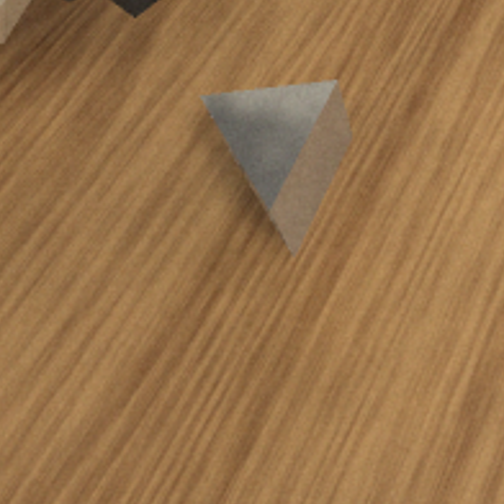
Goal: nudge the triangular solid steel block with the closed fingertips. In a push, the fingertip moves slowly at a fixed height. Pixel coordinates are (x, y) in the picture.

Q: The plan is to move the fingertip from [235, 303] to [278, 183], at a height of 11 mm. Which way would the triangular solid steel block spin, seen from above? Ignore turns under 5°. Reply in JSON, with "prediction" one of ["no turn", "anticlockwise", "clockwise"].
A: {"prediction": "anticlockwise"}
